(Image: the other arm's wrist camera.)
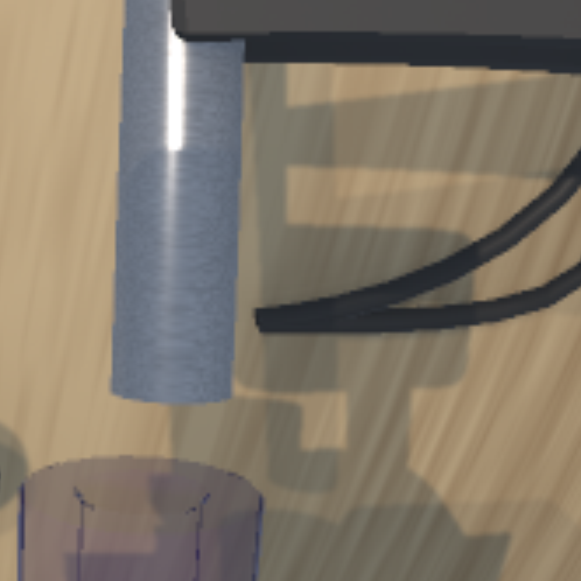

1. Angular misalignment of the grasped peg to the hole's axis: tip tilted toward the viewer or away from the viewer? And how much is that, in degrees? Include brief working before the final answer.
If it were straight, the grasped peg would be seen about 77° from end-on
It's seen about 81° from end-on
Its tail end leans 81 - 77 = 4° away from the viewer, so its tip points toward the viewer
So: Toward, 4°
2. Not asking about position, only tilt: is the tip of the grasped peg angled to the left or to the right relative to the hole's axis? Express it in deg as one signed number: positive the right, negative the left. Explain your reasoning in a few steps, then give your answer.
Tip at (171, 393)
30 mm back along its center line: (180, 131)
If it were straight, that would be at (183, 130)
The difference has a component of 2.0 px to the left
At about 8.85 px/mm, that's 2.0 / 8.85 = 0.2 mm
Its tail end leans asin(0.2 / 30) = 0° that way
So: 0
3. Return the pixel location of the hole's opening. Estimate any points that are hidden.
(141, 490)
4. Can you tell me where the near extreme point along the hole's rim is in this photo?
(139, 511)
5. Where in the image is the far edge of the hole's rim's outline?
(143, 472)
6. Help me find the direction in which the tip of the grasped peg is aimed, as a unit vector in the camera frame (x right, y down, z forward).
[-0.03, 1.00, 0.04]
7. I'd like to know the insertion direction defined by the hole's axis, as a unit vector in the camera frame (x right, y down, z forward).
[-0.04, 0.99, 0.11]
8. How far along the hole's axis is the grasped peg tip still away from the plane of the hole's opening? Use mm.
11.6 mm
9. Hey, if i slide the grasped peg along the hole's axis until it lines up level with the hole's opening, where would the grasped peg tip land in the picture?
(166, 488)
